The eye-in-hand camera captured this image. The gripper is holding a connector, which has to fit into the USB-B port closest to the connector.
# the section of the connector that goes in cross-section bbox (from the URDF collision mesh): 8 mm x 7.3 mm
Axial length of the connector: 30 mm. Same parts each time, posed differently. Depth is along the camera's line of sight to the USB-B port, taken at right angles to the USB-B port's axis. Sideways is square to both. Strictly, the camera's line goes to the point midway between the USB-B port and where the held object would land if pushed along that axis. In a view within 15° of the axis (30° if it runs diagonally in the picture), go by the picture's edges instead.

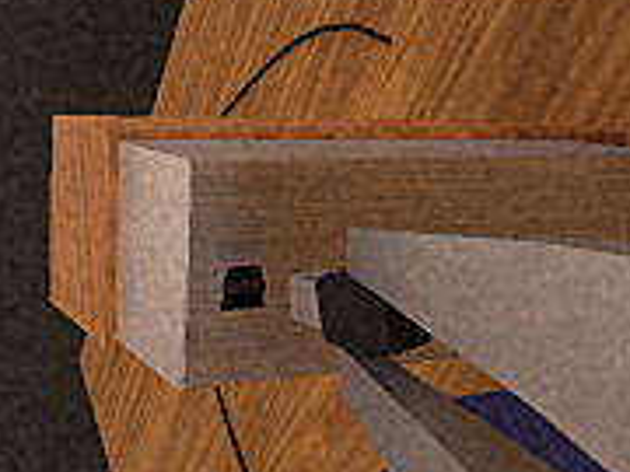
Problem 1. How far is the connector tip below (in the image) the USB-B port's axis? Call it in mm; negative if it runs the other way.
-4
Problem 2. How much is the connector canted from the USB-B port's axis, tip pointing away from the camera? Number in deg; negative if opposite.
1.9
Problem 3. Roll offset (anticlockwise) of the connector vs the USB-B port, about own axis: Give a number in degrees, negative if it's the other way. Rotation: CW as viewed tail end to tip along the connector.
11.6
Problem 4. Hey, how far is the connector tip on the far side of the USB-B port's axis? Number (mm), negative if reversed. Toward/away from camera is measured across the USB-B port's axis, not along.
5
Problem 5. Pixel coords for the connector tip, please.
(308, 291)
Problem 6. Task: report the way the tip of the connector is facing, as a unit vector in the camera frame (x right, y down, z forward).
[-0.46, -0.06, 0.89]
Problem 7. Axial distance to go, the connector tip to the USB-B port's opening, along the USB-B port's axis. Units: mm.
12 mm

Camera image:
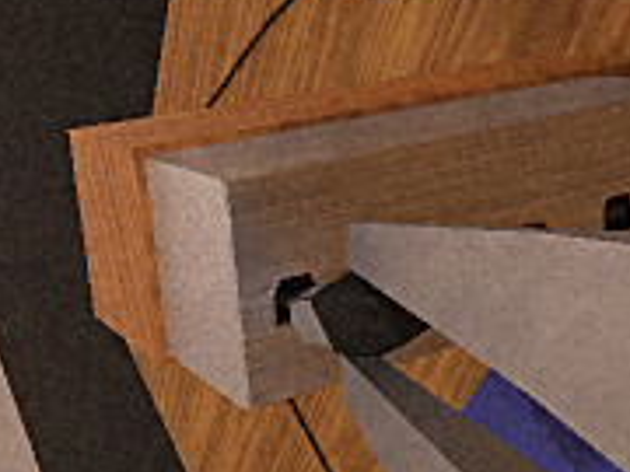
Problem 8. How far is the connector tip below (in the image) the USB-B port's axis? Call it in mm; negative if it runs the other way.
1
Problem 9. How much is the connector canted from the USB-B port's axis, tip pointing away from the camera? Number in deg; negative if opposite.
7.9
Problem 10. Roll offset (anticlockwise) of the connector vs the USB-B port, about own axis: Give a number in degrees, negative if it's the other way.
15.7
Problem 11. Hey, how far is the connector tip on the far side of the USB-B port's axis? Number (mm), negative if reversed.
2
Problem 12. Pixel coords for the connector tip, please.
(310, 312)
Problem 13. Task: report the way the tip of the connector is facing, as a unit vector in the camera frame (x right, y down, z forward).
[-0.44, 0.12, 0.89]
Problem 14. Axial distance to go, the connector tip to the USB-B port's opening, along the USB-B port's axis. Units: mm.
3 mm

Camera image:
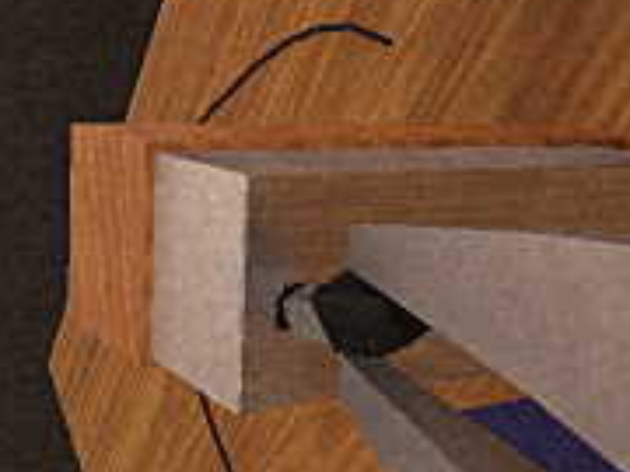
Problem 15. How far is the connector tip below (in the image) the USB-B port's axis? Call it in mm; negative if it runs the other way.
0
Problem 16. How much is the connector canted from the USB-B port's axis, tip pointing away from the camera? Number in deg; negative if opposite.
6.0
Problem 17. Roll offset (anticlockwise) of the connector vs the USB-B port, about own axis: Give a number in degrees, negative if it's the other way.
26.0
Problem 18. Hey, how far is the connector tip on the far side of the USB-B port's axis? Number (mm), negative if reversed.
0
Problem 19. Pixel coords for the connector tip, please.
(304, 309)
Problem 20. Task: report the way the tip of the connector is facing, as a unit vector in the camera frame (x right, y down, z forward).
[-0.50, 0.10, 0.86]
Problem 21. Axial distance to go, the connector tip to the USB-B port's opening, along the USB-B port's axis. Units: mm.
2 mm

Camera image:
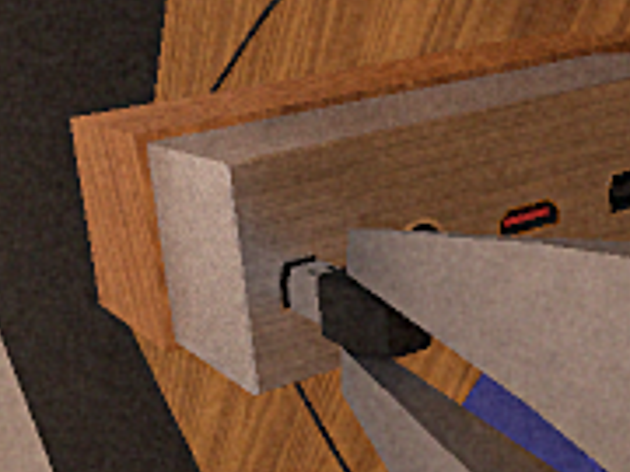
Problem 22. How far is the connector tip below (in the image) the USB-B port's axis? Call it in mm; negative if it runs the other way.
0
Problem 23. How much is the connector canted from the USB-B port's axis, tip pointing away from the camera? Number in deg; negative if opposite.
0.0
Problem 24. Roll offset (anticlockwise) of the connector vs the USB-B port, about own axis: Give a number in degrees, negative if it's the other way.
0.0
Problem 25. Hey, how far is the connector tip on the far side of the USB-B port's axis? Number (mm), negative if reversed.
0
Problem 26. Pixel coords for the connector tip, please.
(307, 283)
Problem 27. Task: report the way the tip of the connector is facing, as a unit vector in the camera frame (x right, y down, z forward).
[-0.47, -0.13, 0.87]
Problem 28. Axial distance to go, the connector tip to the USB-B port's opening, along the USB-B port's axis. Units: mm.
2 mm
